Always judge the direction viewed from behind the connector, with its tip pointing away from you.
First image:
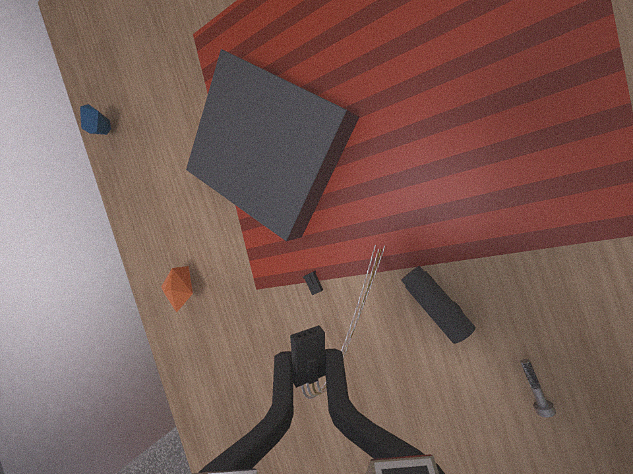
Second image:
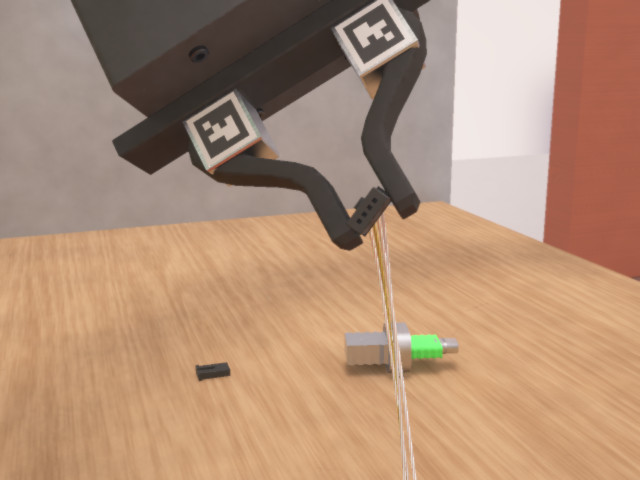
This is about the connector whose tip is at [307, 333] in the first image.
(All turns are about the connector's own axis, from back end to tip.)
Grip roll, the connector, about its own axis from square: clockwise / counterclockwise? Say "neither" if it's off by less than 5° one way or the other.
clockwise
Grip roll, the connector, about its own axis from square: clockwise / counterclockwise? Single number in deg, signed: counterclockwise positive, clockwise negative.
-23
